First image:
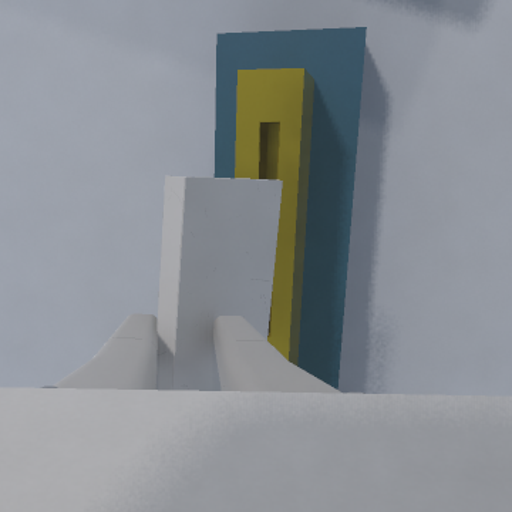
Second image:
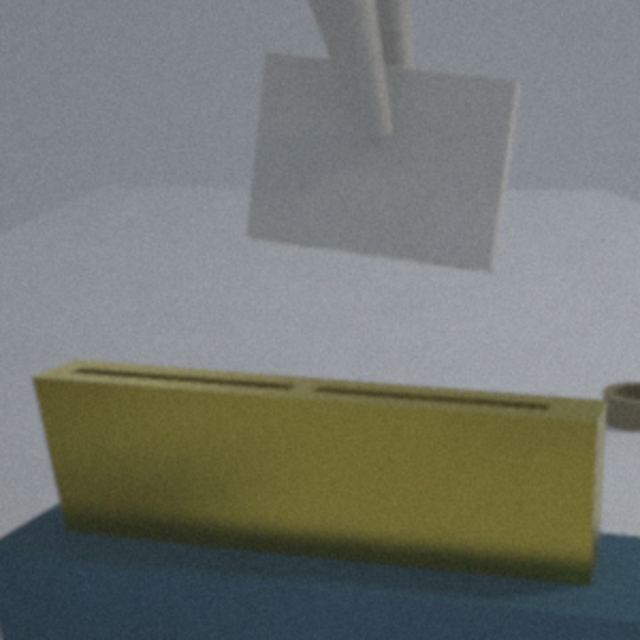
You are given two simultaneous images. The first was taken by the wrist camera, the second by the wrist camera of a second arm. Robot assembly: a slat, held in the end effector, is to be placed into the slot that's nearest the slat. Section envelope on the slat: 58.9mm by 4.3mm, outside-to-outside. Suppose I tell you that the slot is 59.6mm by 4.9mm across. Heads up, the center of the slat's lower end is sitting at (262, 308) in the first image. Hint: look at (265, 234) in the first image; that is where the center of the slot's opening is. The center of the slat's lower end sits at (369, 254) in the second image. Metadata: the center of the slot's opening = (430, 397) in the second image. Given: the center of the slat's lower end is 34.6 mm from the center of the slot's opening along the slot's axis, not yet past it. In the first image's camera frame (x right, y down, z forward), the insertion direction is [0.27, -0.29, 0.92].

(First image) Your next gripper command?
Swing the slat's back end 18° to the right and 4° toward the bottom of the picture, pivoting on its leading end. Shift the slat 4.3 mm to the left and 12.0 mm toward the top of the picture. Then slide it straight in.
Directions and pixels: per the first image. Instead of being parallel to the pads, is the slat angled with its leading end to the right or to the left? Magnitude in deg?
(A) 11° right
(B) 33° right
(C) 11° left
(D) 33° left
B
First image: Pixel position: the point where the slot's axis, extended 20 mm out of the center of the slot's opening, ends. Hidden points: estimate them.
(254, 246)
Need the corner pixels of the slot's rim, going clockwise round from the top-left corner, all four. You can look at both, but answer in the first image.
(260, 122), (279, 122), (269, 336), (252, 335)
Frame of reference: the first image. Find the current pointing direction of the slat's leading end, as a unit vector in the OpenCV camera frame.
[0.55, -0.17, 0.82]
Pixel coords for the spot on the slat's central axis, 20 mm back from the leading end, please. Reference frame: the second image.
(380, 165)
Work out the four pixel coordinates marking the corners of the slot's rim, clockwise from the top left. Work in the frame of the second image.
(312, 391), (320, 386), (550, 403), (546, 410)
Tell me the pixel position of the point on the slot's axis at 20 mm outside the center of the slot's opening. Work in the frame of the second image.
(427, 317)
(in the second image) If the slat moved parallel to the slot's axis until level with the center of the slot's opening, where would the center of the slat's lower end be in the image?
(378, 399)
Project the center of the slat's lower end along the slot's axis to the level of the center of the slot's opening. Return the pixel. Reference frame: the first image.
(278, 277)
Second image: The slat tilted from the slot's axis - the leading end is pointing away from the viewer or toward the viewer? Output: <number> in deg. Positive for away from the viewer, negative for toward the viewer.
-15
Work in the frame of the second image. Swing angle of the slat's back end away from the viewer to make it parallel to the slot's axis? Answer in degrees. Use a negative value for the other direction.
-15
